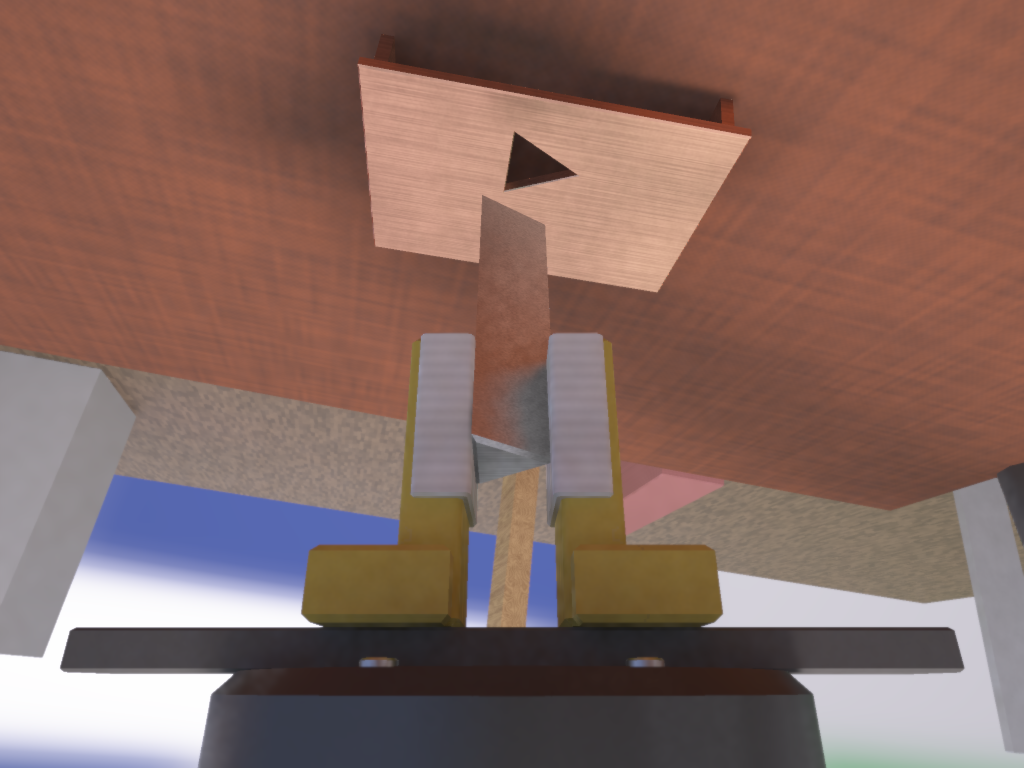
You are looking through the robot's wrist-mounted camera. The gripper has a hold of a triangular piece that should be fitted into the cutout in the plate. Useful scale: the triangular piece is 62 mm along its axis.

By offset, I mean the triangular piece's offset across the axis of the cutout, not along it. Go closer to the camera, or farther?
Farther.
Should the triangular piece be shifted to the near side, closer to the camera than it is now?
No
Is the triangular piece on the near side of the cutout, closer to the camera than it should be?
Yes
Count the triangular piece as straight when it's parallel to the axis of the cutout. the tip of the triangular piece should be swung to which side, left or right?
right
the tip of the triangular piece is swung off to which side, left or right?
left
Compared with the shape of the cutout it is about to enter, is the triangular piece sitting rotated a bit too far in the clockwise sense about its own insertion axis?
No
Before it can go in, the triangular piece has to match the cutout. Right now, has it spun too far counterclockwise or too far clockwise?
counterclockwise
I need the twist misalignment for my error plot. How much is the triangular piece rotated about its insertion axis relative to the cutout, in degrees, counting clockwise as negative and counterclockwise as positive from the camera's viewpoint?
8.2°
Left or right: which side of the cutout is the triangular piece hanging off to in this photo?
left
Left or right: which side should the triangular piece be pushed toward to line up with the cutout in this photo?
right
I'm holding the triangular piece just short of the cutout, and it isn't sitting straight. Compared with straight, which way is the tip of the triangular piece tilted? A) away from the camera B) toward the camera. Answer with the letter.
A
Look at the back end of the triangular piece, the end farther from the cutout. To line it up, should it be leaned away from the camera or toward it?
Away
